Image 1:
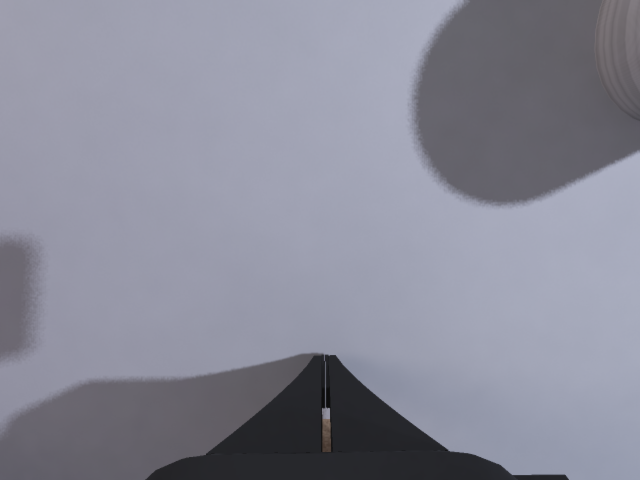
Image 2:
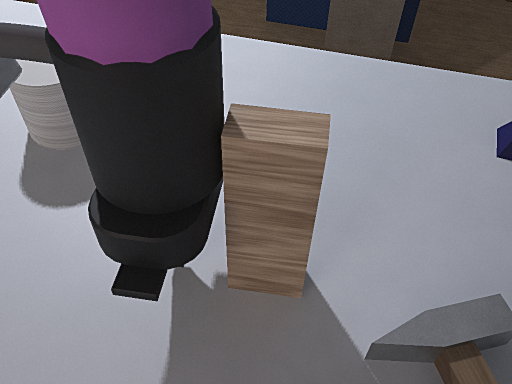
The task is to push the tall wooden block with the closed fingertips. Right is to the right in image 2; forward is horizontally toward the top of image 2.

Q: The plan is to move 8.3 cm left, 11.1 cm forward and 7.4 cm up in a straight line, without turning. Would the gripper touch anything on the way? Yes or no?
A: No
